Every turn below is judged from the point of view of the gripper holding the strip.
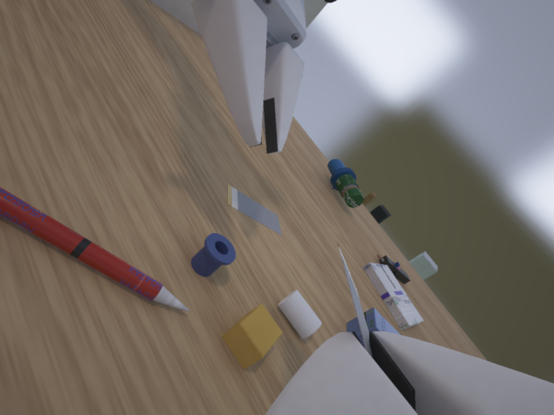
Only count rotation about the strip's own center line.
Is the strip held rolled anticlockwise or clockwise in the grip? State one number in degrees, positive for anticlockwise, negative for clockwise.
+21
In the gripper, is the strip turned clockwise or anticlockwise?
anticlockwise
